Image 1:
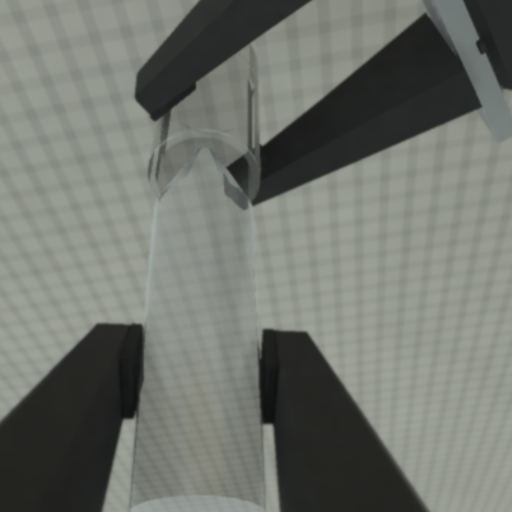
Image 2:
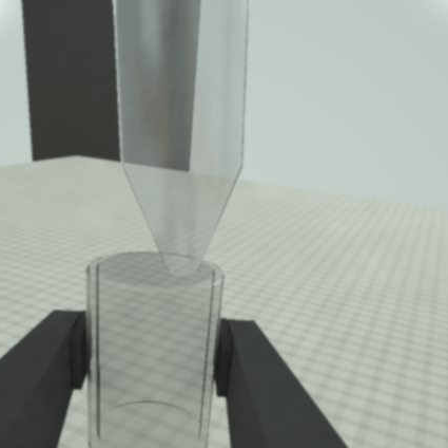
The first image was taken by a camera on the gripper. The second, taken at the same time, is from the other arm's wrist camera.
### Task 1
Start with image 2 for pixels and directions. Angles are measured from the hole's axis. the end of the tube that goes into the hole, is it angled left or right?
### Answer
right

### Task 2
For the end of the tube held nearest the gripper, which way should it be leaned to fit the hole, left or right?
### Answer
right

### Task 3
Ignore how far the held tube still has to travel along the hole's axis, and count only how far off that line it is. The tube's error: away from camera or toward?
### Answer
Toward the camera.

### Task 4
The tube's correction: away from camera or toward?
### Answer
Away from the camera.

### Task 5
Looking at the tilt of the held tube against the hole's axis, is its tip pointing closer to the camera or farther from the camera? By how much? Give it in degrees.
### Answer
closer, 1°

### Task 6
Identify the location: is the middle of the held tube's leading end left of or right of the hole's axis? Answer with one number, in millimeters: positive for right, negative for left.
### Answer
5.4

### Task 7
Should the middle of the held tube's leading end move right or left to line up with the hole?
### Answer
left
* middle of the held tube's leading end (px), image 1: (204, 156)
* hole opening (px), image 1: (204, 179)
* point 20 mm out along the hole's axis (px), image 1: (200, 234)
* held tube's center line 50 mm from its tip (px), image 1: (201, 330)
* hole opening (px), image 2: (155, 268)
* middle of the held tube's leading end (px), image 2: (182, 272)
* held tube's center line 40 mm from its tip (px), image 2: (181, 37)
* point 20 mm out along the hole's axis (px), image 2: (160, 165)
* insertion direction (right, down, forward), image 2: [-0.06, 0.93, 0.37]
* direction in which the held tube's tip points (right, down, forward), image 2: [0.01, 0.93, 0.36]
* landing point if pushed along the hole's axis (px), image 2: (182, 276)
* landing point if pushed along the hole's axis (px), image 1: (205, 154)
